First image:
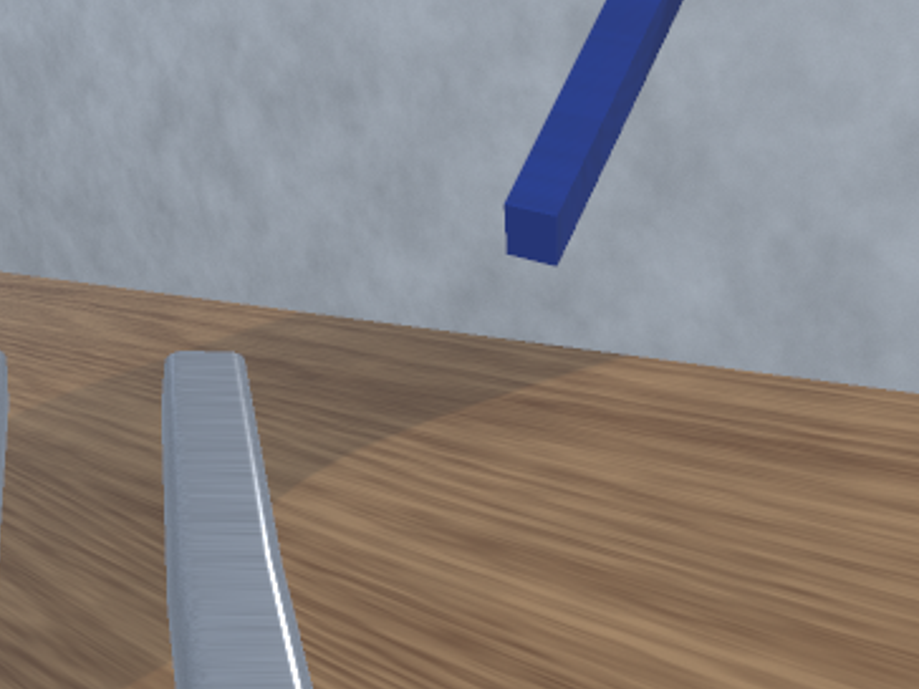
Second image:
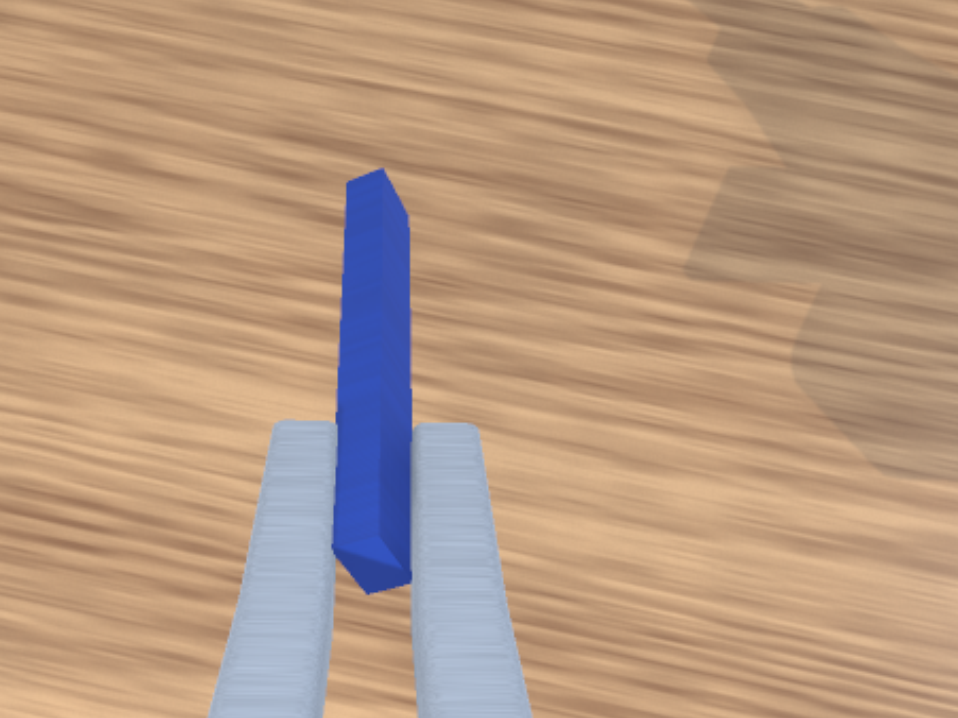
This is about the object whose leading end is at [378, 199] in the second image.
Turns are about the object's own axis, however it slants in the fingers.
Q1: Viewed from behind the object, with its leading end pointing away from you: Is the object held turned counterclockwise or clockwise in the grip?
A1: counterclockwise
